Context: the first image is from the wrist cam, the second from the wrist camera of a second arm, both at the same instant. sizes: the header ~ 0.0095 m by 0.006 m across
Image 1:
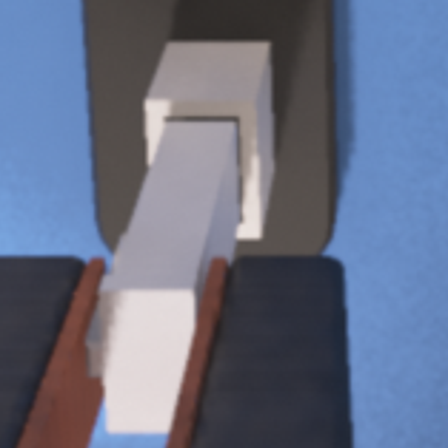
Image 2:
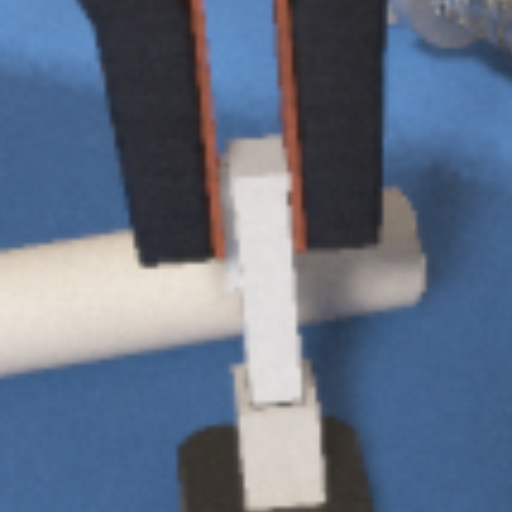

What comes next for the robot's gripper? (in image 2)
It's lined up and straight, so push it straight in.
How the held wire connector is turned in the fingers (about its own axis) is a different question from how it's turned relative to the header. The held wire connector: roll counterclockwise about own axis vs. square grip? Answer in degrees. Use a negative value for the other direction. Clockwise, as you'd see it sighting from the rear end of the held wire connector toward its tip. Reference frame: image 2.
0
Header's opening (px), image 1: [203, 170]
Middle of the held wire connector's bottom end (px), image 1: [203, 171]
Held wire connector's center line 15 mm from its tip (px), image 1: [176, 267]
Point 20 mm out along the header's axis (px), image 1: [166, 303]
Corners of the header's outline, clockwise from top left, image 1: [163, 116], [239, 116], [243, 224], [168, 224]
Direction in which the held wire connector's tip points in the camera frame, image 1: [0.00, -0.29, 0.96]
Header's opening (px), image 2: [274, 386]
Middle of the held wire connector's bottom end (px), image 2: [274, 385]
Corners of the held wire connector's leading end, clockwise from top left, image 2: [247, 369], [296, 364], [302, 402], [252, 406]
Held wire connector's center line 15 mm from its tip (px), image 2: [264, 262]
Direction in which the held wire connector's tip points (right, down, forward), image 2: [0.05, 0.88, 0.47]
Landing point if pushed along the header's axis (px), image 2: [274, 386]
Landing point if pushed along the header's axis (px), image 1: [203, 170]
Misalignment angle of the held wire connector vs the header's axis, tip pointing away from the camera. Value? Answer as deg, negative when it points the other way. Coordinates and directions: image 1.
0
